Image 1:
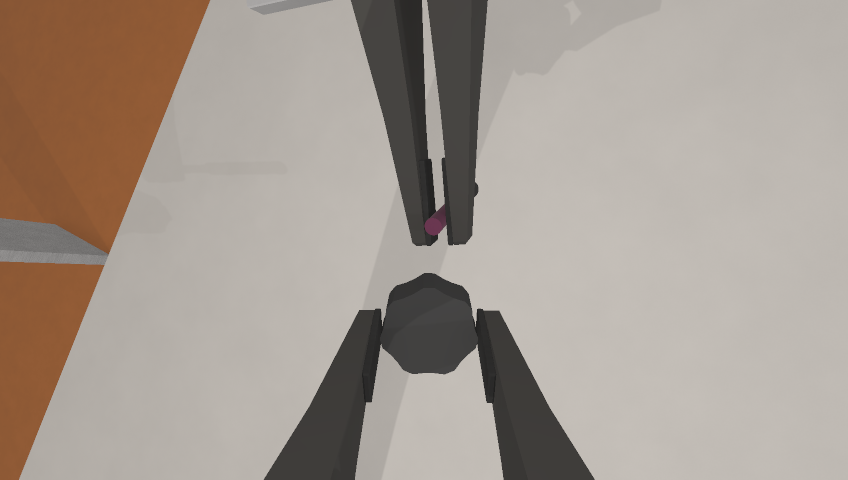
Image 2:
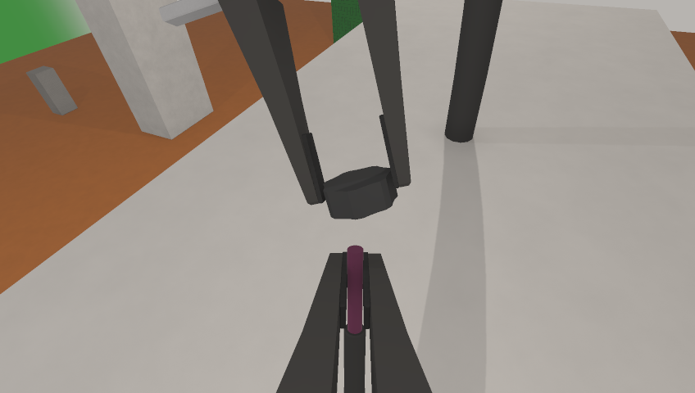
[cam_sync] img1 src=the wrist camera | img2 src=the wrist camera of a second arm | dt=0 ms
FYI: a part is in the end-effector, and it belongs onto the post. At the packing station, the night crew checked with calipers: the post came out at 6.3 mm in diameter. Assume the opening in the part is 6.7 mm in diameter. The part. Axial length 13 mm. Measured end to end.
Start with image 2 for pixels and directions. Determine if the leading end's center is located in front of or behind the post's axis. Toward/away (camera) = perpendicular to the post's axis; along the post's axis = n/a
behind
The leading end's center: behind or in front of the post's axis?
behind
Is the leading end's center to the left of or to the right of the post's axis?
right
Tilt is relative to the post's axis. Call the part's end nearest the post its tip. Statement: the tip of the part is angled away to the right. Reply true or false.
true
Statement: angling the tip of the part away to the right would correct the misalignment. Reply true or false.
false
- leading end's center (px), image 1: (428, 315)
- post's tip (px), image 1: (433, 226)
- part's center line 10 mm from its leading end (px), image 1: (428, 329)
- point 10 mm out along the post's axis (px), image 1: (425, 234)
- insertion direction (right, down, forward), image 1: [0.26, -0.28, 0.92]
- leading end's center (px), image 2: (363, 204)
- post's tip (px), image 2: (355, 249)
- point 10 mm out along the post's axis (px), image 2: (355, 226)
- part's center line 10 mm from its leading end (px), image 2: (357, 184)
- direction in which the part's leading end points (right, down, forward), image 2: [0.25, 0.92, 0.31]
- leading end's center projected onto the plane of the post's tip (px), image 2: (362, 215)
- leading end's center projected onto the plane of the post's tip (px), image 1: (432, 308)
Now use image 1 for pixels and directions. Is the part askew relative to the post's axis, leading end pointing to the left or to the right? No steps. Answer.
left
